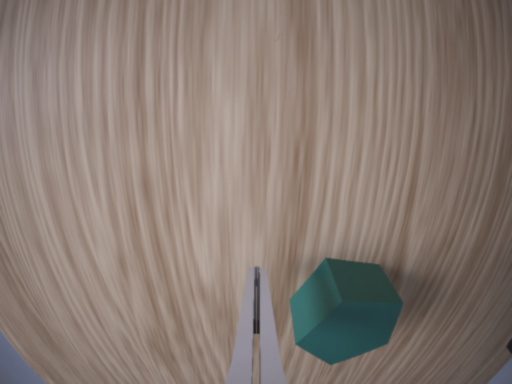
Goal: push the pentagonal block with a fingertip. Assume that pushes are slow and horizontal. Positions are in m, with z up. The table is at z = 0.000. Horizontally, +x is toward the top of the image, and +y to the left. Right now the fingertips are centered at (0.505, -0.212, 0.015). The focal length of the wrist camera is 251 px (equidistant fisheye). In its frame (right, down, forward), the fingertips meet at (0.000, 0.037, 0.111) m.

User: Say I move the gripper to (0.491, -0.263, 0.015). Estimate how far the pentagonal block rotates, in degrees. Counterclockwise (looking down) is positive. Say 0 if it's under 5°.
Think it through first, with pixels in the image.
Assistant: The push goes from (257, 273) to (357, 289).
In the image, it goes mostly right.
The center of mass is at (345, 312).
The push's line passes above the center of mass.
Pushing right, above the center of mass, turns it clockwise.
Answer: -33
